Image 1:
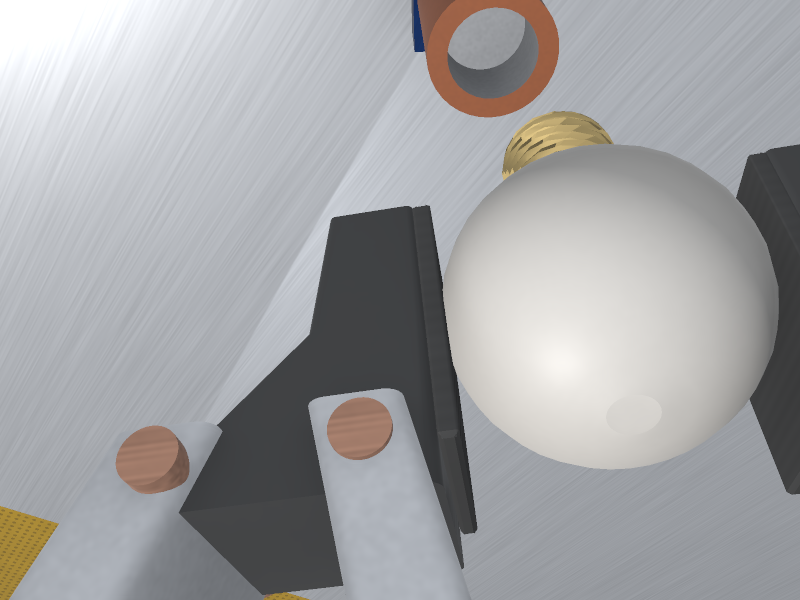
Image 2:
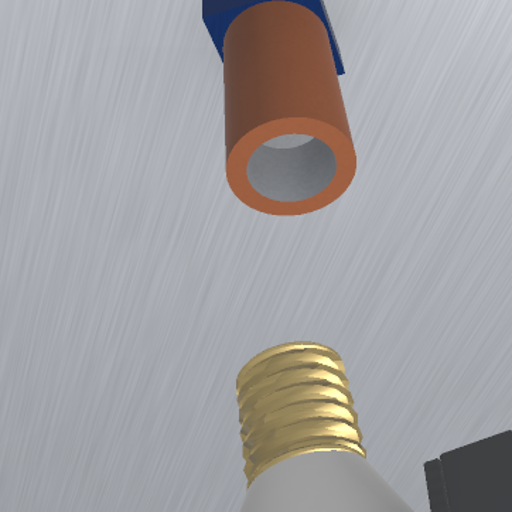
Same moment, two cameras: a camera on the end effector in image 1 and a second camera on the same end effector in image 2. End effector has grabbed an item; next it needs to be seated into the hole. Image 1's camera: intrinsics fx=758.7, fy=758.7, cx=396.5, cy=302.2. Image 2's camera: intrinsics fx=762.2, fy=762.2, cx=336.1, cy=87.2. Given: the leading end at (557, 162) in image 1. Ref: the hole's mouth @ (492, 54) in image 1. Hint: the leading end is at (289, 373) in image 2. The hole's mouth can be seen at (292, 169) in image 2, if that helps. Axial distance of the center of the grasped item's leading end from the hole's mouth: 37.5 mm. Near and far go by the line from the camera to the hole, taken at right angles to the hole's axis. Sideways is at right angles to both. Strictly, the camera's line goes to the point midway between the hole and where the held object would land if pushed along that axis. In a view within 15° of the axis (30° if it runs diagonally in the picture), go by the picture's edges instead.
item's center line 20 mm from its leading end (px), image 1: (582, 243)
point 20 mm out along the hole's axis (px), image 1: (510, 102)
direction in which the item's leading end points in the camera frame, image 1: [0.05, -0.57, 0.82]
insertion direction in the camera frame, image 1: [-0.02, -0.60, 0.80]
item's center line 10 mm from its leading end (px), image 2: (303, 450)
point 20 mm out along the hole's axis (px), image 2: (303, 262)
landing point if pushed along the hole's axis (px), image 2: (270, 171)
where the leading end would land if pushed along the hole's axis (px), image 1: (513, 59)
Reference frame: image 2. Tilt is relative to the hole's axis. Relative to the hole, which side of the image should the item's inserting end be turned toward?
Right
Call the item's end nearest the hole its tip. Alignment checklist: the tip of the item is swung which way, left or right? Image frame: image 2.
left
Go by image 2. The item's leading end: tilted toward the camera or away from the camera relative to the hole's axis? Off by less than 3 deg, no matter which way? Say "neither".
neither
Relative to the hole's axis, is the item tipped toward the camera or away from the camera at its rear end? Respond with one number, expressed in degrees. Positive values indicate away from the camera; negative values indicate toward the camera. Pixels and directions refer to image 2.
1
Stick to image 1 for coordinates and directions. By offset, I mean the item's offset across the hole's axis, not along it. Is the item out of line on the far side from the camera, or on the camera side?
On the far side from the camera, 2.2 mm.
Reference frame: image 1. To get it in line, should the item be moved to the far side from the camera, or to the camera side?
To the camera side, 2.2 mm.
